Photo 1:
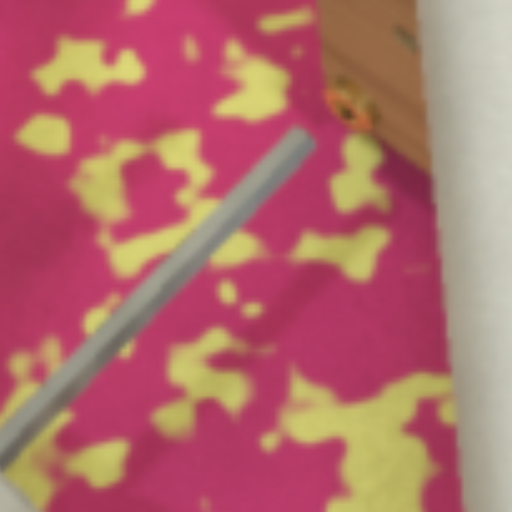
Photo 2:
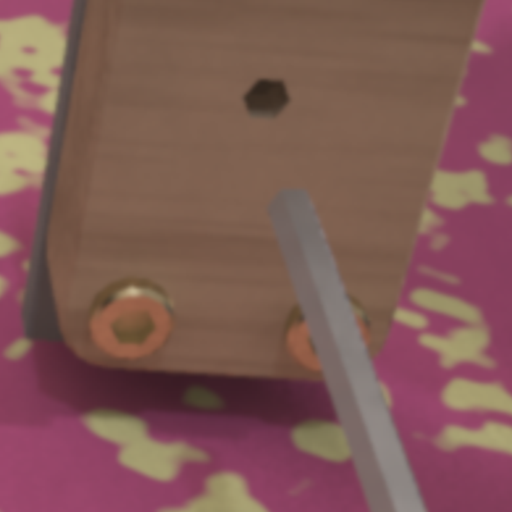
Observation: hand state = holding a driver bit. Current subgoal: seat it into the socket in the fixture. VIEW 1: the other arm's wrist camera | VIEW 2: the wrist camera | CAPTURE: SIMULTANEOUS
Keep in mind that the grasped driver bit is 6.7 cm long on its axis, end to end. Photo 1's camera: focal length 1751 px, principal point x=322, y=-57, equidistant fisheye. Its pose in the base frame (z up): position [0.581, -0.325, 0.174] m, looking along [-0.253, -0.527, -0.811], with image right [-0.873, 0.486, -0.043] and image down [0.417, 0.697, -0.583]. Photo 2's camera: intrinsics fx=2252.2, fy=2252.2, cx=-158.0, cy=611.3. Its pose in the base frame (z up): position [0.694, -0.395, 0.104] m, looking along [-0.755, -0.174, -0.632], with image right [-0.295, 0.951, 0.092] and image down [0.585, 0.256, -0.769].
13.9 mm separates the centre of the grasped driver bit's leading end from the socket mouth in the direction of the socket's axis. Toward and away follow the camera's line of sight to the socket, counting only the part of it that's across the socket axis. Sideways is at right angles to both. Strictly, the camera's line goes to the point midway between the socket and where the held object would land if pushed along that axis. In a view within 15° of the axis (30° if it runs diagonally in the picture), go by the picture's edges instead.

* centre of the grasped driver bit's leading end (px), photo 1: x=305, y=136
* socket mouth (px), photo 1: x=405, y=39
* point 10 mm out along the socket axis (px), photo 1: x=337, y=106
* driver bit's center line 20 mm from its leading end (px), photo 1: x=162, y=284
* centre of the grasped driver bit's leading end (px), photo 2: x=289, y=205
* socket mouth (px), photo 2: x=266, y=99
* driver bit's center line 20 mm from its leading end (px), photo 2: x=349, y=372
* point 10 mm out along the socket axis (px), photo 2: x=290, y=163
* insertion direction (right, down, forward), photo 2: [-0.02, -0.64, 0.77]
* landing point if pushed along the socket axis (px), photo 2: x=256, y=113
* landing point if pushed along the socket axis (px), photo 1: x=401, y=42

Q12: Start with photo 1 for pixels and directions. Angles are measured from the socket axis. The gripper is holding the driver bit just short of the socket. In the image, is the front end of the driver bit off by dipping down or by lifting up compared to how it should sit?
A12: up

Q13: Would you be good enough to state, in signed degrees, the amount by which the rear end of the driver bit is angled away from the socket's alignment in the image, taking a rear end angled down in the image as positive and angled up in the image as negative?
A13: +2°

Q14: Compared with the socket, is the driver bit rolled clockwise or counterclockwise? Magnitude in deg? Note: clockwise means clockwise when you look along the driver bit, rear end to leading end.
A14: 4° counterclockwise

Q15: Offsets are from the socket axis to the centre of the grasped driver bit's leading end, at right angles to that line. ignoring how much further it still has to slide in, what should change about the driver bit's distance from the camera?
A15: make it closer

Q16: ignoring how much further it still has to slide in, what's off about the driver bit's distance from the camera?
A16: it's too far

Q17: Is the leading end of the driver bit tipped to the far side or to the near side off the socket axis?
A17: near side

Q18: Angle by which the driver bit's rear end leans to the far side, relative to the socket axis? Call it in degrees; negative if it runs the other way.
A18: 2

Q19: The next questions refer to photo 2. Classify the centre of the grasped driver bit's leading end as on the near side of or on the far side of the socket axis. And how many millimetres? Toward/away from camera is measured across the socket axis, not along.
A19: 1 mm to the far side

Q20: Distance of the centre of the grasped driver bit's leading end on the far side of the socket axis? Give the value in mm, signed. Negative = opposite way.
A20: 1
